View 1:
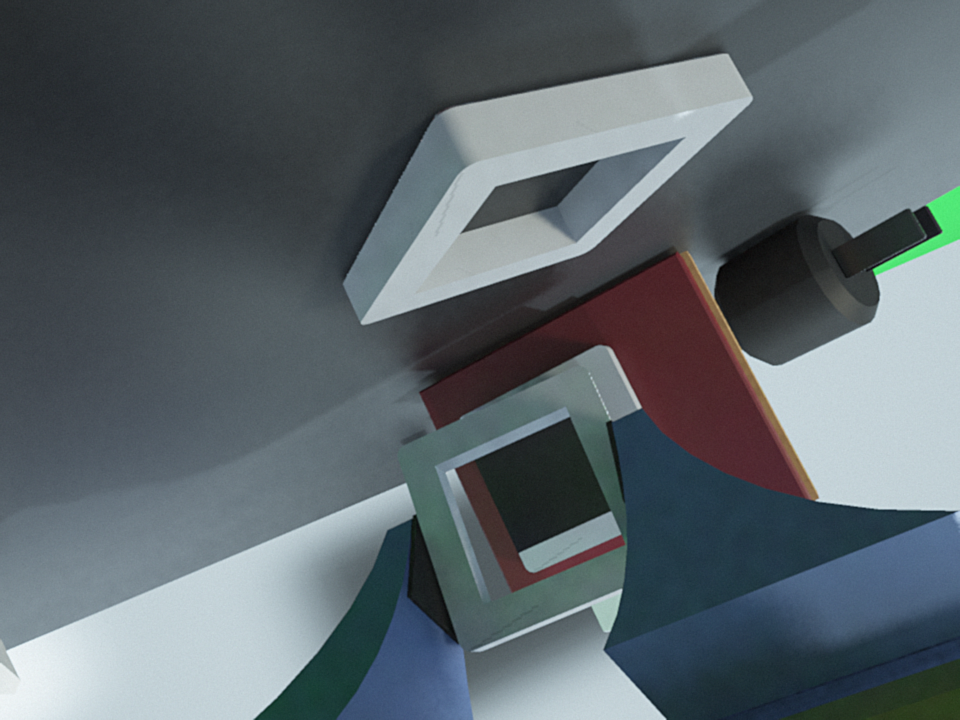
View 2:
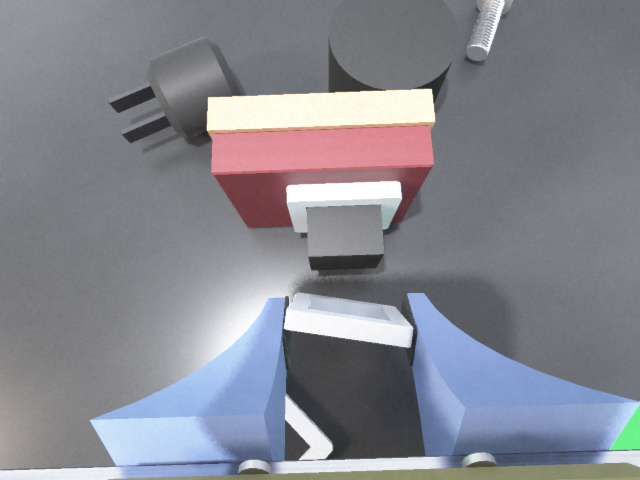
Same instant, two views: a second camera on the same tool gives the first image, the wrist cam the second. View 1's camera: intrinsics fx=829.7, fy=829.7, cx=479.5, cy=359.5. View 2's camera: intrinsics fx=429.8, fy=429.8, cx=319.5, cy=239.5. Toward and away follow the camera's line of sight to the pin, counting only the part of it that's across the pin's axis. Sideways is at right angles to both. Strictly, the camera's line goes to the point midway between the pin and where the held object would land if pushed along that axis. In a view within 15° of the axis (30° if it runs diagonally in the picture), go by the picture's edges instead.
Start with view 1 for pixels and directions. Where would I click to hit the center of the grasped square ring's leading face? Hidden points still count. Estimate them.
(533, 508)

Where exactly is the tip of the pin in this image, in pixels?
(544, 469)

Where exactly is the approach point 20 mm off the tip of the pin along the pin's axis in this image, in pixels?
(503, 487)

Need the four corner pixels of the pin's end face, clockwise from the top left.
(464, 439), (572, 383), (630, 502), (517, 553)

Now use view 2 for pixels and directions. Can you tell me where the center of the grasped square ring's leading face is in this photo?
(347, 307)

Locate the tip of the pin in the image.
(344, 263)

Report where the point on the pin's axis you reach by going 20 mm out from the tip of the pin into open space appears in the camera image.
(348, 337)

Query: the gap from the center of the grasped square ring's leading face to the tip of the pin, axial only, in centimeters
1.26 cm

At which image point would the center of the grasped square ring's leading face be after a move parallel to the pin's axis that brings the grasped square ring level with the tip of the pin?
(345, 259)

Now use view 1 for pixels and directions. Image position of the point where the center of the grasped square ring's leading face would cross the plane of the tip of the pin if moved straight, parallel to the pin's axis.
(556, 495)

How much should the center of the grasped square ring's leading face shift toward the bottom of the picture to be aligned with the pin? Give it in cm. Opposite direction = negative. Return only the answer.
-0.42

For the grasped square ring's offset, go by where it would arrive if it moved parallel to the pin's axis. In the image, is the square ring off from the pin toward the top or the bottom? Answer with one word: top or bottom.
bottom

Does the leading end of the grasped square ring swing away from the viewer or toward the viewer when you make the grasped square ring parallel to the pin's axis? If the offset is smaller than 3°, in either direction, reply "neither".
Toward

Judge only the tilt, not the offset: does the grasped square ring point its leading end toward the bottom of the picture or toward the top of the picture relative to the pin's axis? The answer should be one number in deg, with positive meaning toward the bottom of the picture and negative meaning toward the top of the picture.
15

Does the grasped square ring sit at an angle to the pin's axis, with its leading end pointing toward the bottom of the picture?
Yes

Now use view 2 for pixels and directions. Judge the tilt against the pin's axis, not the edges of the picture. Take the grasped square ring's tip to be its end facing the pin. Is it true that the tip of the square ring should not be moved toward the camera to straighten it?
Yes

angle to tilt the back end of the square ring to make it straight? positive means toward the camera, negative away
+15°
